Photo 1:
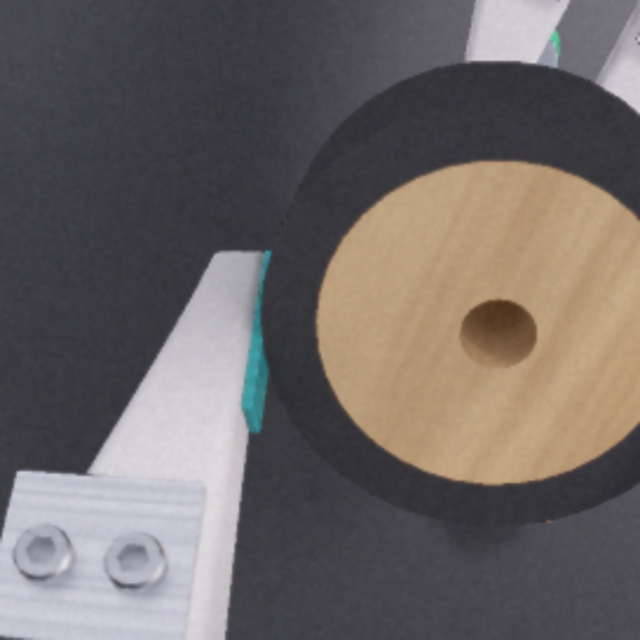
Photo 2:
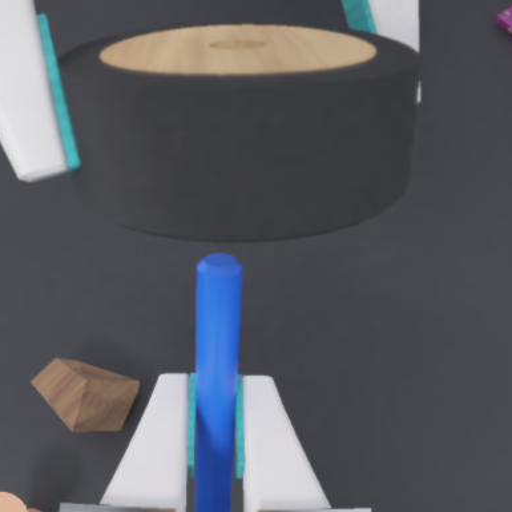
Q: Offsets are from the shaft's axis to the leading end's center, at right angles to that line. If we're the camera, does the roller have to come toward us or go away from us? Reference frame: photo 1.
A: away from us

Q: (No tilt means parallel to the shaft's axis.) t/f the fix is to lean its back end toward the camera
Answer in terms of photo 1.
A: false

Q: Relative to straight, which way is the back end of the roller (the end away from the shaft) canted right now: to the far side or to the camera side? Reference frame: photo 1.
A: Camera side

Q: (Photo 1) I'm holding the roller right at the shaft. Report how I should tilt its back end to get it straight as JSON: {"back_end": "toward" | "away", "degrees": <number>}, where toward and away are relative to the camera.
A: {"back_end": "away", "degrees": 3}

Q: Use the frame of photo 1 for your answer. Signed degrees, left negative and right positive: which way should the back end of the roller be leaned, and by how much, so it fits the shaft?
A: -5°

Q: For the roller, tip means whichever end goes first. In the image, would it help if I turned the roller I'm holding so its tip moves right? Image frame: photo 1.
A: Yes

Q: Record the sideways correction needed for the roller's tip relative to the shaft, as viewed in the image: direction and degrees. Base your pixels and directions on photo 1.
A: Right, 5°
